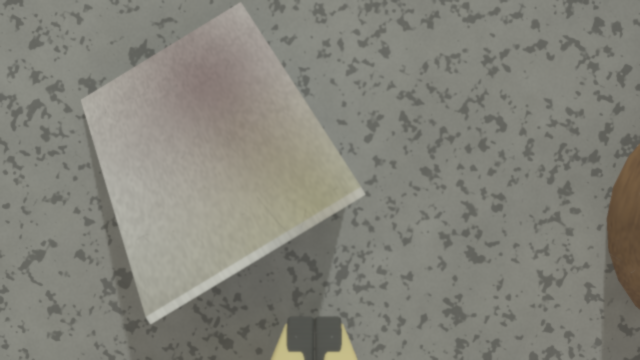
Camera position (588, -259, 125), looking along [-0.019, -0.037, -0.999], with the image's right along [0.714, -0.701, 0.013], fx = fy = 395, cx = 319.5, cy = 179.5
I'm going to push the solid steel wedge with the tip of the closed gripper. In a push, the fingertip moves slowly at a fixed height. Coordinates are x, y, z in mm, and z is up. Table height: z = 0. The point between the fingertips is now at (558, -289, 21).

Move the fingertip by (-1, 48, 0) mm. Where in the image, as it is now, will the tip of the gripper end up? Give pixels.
(183, 197)

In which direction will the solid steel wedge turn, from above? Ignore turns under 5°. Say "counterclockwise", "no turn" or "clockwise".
clockwise

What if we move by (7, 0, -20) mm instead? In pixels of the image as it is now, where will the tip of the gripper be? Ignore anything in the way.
(329, 283)

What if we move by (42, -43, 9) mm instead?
(558, 342)

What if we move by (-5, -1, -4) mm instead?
(305, 333)

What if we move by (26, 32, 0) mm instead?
(300, 169)
